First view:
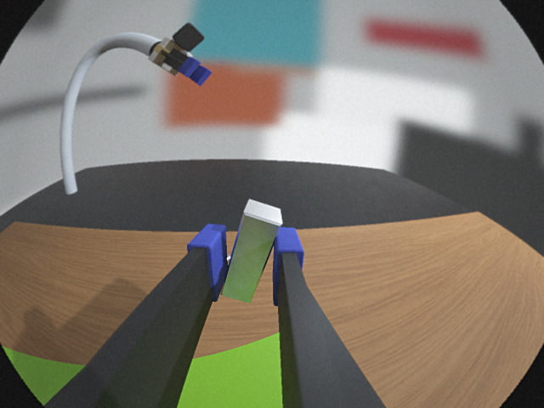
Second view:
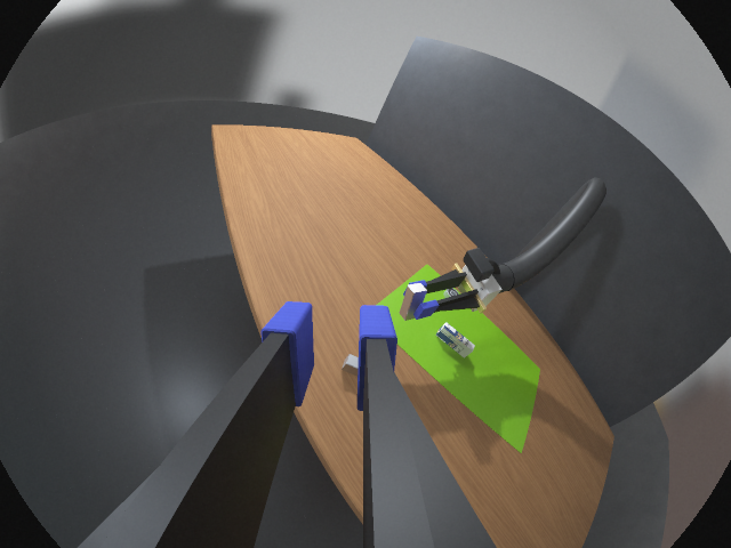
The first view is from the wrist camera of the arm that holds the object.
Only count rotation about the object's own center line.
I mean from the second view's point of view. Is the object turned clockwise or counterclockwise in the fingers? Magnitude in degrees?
Counterclockwise, 16.5°
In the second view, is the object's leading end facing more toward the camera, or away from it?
Toward
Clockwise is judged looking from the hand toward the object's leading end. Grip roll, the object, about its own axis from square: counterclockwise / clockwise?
Clockwise
